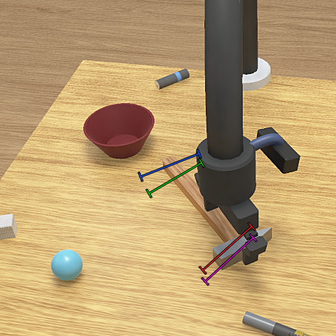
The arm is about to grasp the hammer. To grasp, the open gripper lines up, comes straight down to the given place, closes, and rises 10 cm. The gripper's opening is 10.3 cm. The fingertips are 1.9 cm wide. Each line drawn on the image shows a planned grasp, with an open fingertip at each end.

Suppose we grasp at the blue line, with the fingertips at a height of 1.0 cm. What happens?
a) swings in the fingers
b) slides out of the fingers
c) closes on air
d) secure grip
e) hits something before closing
a
